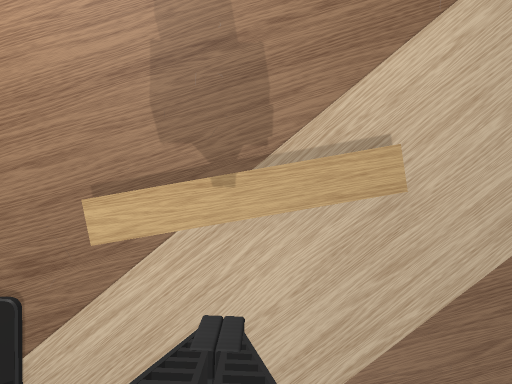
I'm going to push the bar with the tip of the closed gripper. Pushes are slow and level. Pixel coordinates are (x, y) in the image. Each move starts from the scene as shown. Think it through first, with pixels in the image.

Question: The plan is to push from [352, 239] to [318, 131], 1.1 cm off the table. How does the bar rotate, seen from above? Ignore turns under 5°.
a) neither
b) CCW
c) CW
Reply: Center of mass: [243, 195]
Looking along the push, its line passes 7.9 cm right of the center of mass.
Pushing on the right turns it counterclockwise.
Answer: b

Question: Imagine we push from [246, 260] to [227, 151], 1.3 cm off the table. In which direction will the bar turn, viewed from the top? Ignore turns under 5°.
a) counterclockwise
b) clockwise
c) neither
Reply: Center of mass: [243, 195]
Looking along the push, its line passes 0.7 cm left of the center of mass.
Pushing on the left turns it clockwise.
Answer: b

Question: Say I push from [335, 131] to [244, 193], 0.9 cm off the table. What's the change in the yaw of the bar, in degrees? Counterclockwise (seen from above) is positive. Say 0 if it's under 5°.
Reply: Center of mass: [243, 195]
The line of the push goes through the center of mass.
The fingertip meets that side 66° from head-on, so it slides along it, and the force ends up left of the center of mass.
That turns it clockwise.
Answer: -12

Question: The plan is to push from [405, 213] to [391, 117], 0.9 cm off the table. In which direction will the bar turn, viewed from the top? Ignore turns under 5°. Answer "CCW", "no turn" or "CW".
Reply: Center of mass: [243, 195]
Looking along the push, its line passes 13.8 cm right of the center of mass.
Pushing on the right turns it counterclockwise.
Answer: CCW

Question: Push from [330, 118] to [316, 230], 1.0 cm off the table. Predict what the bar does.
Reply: Center of mass: [243, 195]
Looking along the push, its line passes 6.8 cm left of the center of mass.
Pushing on the left turns it clockwise.
Answer: It slides, and turns clockwise by about 25° (seen from above).
